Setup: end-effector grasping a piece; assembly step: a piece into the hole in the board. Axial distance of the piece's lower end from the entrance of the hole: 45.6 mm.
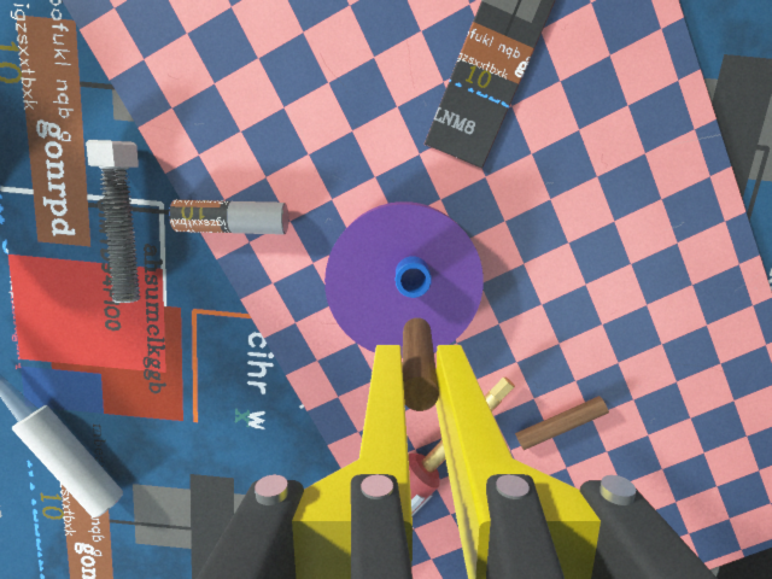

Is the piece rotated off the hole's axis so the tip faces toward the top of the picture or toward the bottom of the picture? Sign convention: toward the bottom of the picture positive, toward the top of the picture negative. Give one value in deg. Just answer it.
0
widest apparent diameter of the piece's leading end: 28 px
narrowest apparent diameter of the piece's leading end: 26 px
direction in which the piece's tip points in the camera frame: [0.05, -0.26, 0.96]
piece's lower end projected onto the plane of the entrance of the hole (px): [413, 294]
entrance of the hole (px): [413, 280]
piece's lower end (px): [417, 330]
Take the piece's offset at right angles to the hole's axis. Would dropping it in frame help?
No
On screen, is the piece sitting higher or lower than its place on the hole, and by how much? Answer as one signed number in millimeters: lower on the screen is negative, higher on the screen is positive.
-6 mm
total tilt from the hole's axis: 1 deg
